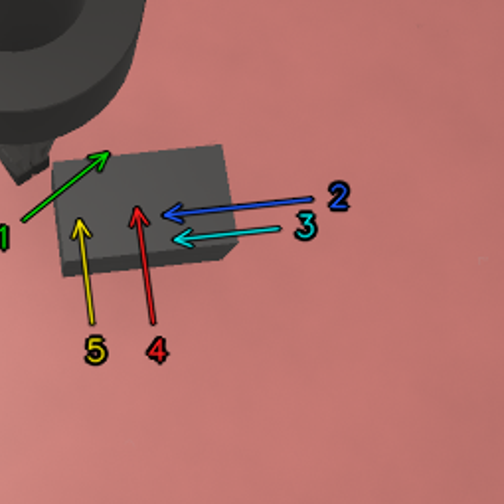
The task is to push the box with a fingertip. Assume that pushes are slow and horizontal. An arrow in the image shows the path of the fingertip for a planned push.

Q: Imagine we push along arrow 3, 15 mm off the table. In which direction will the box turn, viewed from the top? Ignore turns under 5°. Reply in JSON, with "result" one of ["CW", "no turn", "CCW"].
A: {"result": "CW"}
